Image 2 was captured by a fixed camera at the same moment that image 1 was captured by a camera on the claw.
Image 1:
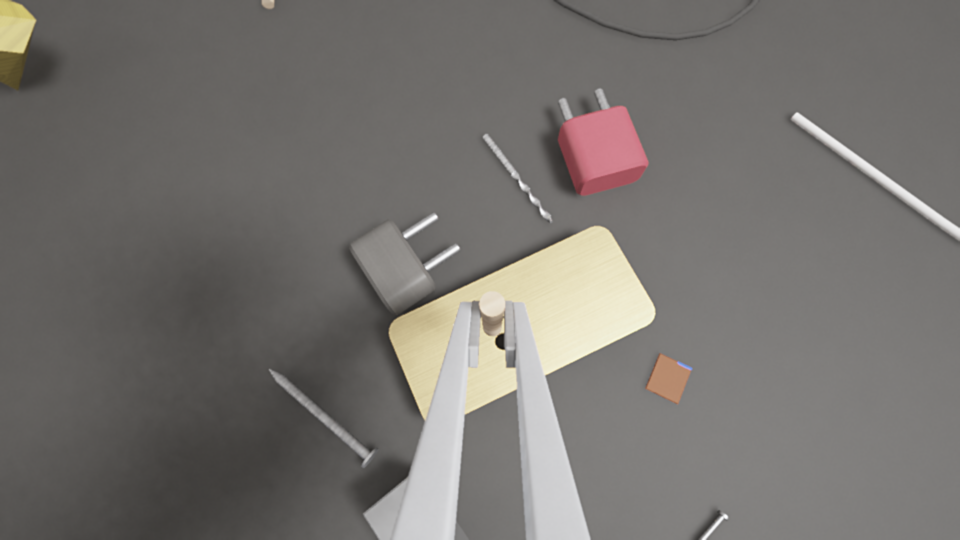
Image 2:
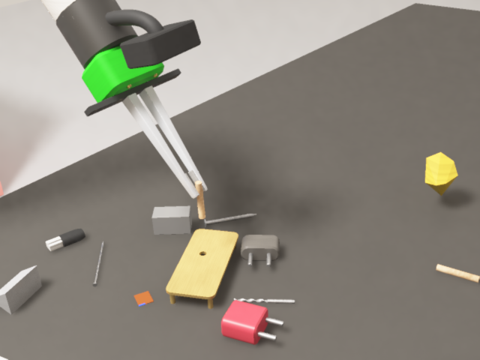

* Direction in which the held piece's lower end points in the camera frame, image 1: [0.03, 0.26, 0.97]
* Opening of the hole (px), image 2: (202, 253)
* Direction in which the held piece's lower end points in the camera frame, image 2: [0.06, 0.86, 0.50]
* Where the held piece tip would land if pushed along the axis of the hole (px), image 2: (205, 251)
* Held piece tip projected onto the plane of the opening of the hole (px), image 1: (493, 342)
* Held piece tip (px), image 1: (492, 326)
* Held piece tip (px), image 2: (202, 217)
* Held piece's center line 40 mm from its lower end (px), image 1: (492, 304)
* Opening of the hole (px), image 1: (503, 341)

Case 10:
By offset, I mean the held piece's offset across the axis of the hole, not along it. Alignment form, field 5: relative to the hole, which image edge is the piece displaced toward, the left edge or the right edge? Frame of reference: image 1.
Left edge

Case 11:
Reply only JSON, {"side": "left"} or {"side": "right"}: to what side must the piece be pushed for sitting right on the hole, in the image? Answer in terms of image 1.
{"side": "right"}
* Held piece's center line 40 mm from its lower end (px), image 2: (198, 182)
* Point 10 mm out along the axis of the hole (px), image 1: (503, 338)

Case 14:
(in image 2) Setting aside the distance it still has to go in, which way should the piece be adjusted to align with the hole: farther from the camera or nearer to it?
Nearer
